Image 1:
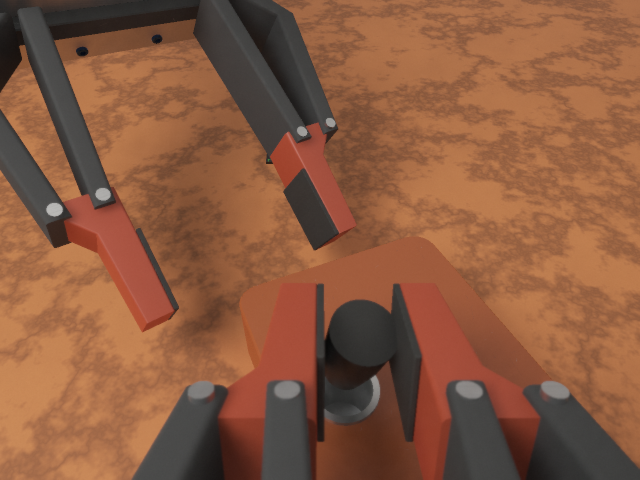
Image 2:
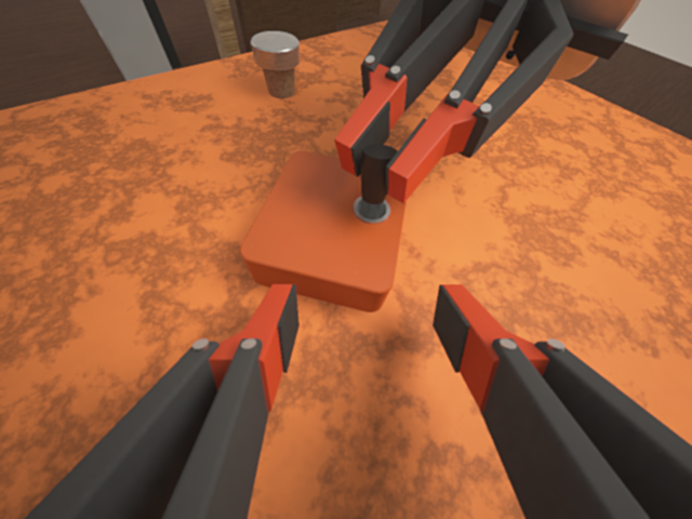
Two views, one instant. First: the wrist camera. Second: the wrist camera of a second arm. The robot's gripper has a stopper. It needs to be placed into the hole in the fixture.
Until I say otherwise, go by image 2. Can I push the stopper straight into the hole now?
No. Swing the stopper's tail end 3 deg to the right and 14 deg nearer to the camera, pivoting on its tip. Shift the stopper 1 mm to the right and 1 mm further from the camera. Then push it straight in.
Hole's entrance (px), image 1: (344, 388)
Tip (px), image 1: (344, 367)
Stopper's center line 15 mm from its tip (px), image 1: (355, 348)
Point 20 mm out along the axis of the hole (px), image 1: (346, 352)
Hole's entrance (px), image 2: (371, 208)
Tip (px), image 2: (373, 198)
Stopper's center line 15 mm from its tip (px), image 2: (377, 172)
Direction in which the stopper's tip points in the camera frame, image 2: [-0.07, 0.71, 0.70]
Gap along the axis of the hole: 9 mm
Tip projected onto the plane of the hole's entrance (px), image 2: (370, 209)
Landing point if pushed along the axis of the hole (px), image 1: (343, 383)

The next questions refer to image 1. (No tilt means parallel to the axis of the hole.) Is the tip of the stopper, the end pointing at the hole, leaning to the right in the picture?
No

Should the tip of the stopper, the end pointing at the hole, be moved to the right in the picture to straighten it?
Yes

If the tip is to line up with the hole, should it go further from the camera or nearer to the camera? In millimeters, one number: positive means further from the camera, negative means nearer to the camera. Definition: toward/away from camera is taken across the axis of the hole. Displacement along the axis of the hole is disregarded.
-1

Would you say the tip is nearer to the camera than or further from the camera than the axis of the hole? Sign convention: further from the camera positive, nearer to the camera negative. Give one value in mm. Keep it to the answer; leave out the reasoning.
1
